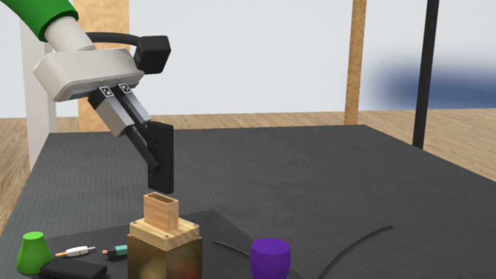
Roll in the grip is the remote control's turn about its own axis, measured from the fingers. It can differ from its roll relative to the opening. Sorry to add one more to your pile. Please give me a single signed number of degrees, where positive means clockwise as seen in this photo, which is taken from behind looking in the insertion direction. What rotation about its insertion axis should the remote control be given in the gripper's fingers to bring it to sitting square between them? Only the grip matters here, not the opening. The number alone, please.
-15.2

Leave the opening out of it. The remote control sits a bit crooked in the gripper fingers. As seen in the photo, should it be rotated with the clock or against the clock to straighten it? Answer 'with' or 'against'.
against

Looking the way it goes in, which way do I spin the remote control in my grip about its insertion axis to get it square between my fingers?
Counterclockwise
